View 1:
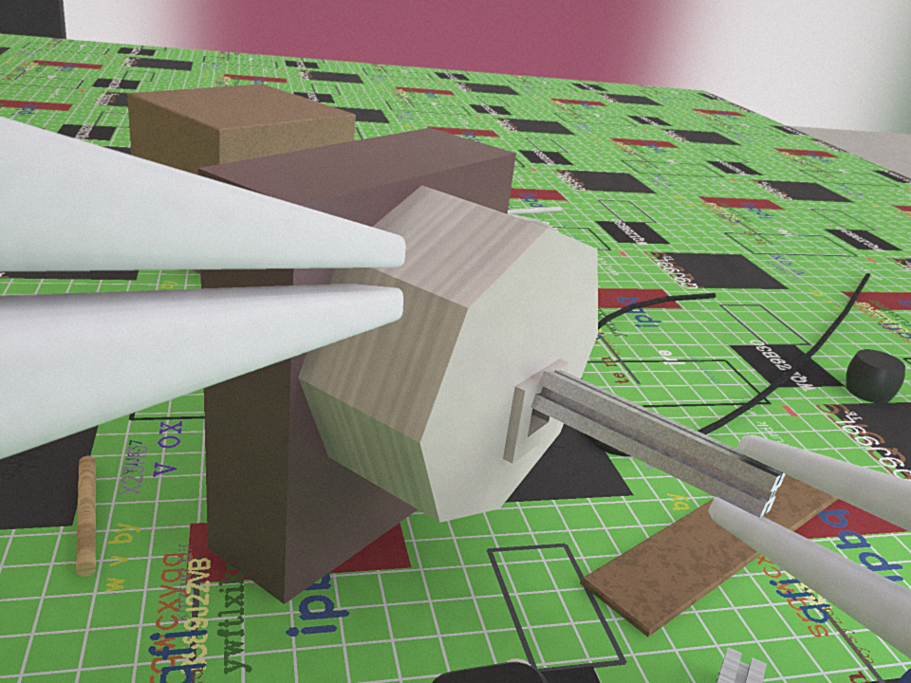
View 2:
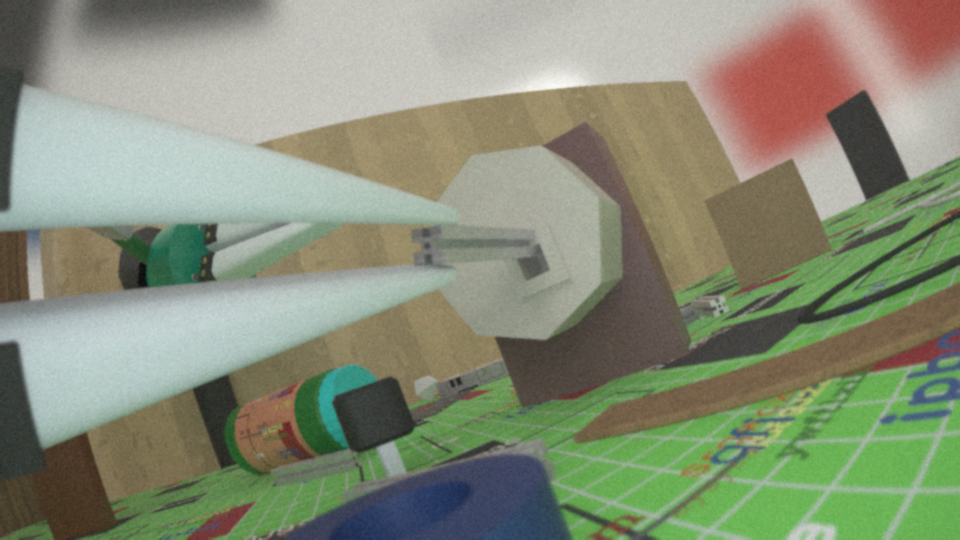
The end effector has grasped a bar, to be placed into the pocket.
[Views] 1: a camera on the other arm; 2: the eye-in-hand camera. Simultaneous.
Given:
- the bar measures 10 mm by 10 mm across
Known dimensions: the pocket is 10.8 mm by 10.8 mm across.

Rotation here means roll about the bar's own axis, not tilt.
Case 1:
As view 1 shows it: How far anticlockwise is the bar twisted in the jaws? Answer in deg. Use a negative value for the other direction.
10

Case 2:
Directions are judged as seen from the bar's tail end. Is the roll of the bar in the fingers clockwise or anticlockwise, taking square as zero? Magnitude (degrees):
anticlockwise, 10°

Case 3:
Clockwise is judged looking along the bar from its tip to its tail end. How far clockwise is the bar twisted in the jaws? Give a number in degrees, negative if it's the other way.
10

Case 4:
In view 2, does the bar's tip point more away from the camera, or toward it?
away
